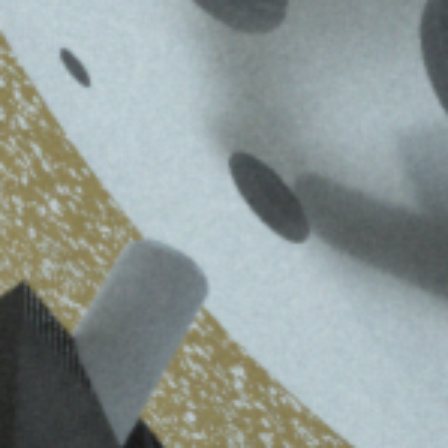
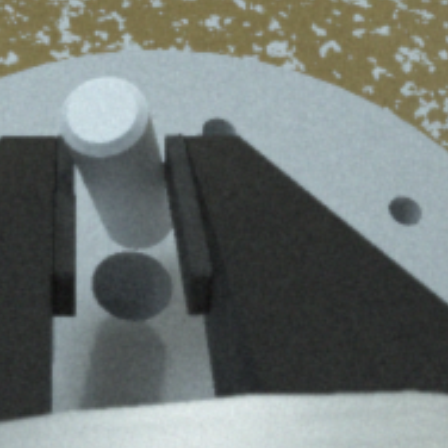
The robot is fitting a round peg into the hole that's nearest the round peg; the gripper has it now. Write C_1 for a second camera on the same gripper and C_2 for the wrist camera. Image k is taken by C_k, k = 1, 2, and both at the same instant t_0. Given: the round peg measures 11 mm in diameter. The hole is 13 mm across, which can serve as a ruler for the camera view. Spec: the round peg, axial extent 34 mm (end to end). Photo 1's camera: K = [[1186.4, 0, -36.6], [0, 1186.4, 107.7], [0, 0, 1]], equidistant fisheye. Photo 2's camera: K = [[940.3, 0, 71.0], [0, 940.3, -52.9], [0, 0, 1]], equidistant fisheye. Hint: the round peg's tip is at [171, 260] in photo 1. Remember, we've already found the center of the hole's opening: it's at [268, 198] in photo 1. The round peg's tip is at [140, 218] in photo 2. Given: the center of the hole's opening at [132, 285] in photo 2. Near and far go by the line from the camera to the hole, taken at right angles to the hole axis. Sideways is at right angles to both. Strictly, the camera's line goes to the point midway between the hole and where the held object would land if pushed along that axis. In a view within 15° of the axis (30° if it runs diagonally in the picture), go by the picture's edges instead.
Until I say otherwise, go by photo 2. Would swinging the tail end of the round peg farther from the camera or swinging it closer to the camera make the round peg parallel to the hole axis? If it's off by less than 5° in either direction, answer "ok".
farther
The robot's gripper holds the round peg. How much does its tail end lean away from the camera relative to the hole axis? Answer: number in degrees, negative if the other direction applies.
-15
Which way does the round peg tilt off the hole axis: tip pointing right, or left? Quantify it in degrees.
13° right
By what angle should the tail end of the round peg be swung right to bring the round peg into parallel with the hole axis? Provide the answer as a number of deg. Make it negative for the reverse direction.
13
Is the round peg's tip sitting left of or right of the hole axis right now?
left
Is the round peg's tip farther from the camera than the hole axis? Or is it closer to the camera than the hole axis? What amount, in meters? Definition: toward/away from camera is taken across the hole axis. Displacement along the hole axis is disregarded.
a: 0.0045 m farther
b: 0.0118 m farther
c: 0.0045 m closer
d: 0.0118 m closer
a
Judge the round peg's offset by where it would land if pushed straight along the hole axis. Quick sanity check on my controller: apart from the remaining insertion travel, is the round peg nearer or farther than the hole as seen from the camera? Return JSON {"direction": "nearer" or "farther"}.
{"direction": "farther"}
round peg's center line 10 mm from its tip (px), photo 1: [129, 334]
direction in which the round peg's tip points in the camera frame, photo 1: [0.52, -0.78, 0.33]
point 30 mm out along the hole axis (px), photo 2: [164, 173]
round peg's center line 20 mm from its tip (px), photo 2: [120, 162]
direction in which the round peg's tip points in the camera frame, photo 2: [0.20, 0.62, 0.76]
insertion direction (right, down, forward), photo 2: [-0.09, 0.77, 0.63]
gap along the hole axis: 0.0121 m
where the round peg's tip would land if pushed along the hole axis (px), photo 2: [129, 260]
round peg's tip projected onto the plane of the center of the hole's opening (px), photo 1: [248, 196]
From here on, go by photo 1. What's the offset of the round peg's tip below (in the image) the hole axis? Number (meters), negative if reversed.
-0.0017
